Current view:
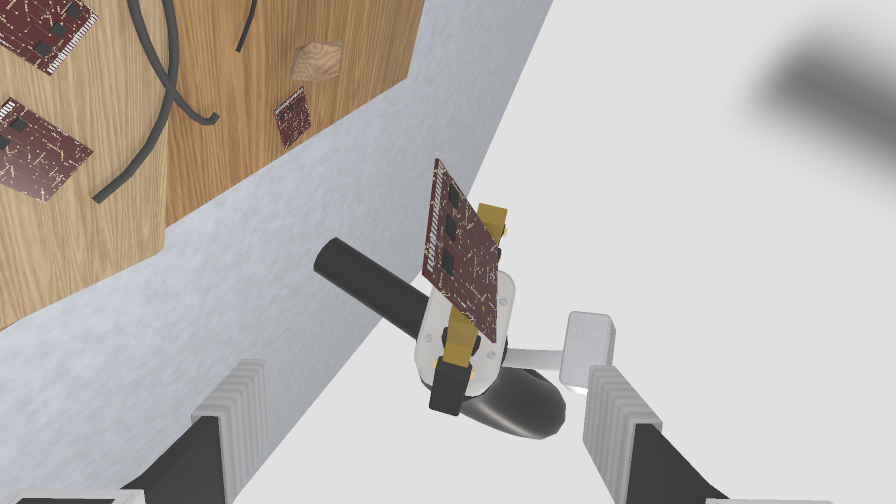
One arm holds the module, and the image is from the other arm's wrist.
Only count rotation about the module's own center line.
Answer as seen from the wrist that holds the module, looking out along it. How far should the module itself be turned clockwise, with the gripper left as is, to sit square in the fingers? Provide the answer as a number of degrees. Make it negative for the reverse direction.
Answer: -12.6
